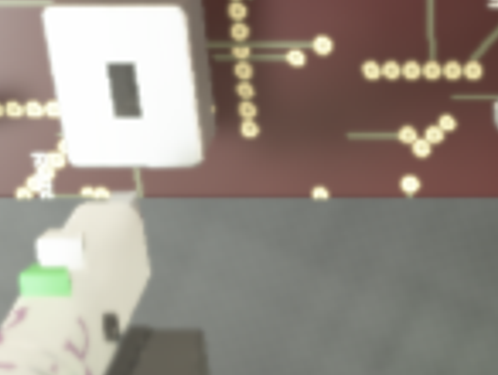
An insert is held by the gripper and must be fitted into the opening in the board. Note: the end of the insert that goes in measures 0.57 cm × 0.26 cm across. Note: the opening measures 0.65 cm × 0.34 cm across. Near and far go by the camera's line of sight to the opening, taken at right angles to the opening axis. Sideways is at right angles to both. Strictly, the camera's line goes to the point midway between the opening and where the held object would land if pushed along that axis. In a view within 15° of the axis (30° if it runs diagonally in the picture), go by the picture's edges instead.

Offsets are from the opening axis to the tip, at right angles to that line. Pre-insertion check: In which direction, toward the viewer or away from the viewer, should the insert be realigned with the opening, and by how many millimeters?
Toward the viewer, 9.6 mm
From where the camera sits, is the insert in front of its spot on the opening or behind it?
behind
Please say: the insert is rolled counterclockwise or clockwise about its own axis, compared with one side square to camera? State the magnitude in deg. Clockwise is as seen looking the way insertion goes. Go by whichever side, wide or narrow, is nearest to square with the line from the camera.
counterclockwise, 33°
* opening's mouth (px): (124, 90)
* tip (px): (129, 214)
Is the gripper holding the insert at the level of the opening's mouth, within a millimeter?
no
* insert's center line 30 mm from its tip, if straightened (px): (53, 350)
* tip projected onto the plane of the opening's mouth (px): (141, 192)
